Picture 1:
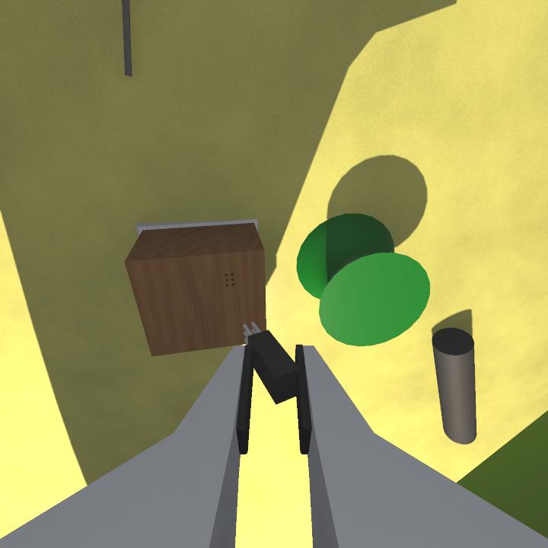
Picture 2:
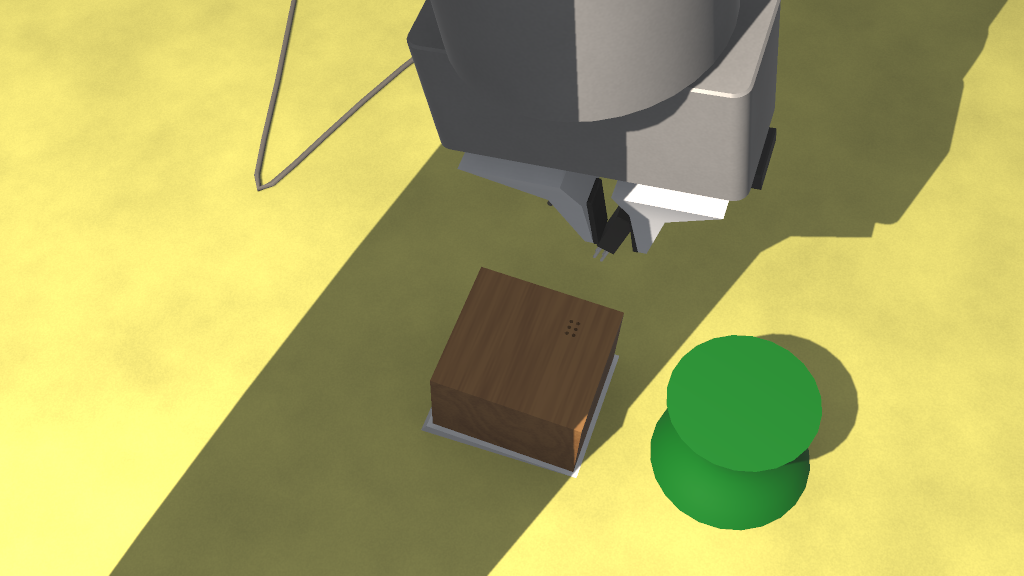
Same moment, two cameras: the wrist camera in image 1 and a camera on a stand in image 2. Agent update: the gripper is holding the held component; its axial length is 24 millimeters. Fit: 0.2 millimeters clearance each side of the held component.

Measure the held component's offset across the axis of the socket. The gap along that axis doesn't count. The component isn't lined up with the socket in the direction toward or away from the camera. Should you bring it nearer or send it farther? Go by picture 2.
Nearer
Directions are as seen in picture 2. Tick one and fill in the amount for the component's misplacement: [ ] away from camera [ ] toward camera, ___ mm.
Away from camera, 5 mm
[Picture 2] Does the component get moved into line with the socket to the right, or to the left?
left
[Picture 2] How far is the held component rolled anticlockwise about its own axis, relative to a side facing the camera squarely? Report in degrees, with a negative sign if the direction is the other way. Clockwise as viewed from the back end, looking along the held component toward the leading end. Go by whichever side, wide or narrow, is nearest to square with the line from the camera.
+11
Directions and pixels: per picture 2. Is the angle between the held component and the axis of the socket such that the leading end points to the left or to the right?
Left
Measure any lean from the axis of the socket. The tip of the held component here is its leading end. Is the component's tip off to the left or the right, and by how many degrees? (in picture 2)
The left, 16°
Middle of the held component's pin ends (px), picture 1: (249, 331)
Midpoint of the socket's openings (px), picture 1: (229, 280)
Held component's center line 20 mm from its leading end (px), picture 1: (279, 374)
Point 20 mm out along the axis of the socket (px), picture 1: (232, 307)
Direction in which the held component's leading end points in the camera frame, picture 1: [-0.43, -0.36, 0.83]
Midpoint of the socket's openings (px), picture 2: (572, 328)
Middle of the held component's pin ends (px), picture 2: (600, 252)
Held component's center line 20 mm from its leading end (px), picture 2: (624, 219)
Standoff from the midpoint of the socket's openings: 42 mm
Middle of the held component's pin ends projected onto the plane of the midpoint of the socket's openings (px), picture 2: (588, 317)
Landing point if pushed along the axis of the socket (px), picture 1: (238, 266)
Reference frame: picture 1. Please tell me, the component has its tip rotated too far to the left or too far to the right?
Too far to the left.
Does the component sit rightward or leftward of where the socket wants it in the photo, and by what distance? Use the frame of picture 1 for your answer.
Rightward, 4 mm
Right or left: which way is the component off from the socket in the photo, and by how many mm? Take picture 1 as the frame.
Right, 4 mm
